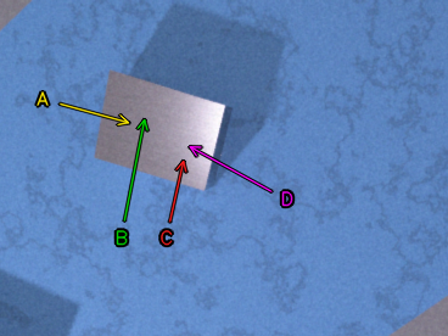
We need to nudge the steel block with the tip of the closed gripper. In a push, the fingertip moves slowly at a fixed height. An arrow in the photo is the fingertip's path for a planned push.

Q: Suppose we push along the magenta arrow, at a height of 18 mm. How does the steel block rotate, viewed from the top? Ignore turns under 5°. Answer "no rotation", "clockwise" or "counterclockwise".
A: no rotation

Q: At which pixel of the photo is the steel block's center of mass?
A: (165, 132)

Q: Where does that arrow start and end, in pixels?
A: From (271, 191) to (190, 146)
